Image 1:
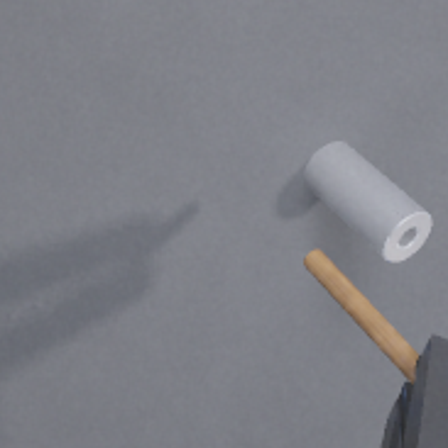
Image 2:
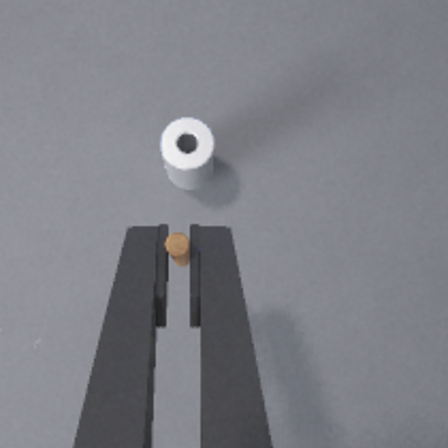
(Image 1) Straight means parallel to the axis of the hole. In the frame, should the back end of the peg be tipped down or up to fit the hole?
up

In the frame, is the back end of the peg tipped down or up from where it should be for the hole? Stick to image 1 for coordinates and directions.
down

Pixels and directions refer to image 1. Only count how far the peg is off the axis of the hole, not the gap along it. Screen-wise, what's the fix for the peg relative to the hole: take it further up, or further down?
Take it further up on the screen.

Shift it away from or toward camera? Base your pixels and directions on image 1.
Away
